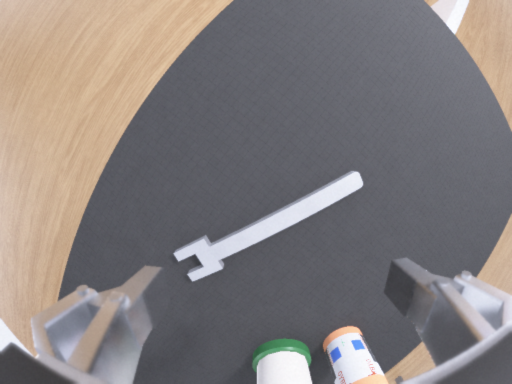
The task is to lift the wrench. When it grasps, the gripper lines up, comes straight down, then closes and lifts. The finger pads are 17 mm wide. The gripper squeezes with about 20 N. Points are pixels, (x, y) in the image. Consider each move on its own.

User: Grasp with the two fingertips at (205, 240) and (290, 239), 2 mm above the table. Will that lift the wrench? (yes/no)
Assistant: no

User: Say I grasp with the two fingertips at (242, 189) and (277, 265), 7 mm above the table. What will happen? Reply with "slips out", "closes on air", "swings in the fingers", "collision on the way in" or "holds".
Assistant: holds

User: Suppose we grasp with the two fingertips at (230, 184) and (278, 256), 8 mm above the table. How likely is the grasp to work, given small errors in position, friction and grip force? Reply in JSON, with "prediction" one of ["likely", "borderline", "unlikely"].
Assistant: {"prediction": "likely"}

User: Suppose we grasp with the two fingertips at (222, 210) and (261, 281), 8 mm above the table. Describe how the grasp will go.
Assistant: It's held firmly, and lifts cleanly.

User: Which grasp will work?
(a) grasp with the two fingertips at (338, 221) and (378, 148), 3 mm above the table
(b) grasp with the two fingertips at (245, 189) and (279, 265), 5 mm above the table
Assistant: (b)

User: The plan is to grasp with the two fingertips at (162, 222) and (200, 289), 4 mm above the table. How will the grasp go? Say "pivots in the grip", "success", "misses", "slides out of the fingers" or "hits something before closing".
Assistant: pivots in the grip

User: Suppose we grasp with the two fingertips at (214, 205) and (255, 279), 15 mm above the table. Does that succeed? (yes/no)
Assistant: no

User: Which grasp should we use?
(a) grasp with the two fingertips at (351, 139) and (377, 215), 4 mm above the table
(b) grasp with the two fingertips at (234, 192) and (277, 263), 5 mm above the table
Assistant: (b)

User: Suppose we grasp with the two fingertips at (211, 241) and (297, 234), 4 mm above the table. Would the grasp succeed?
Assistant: No
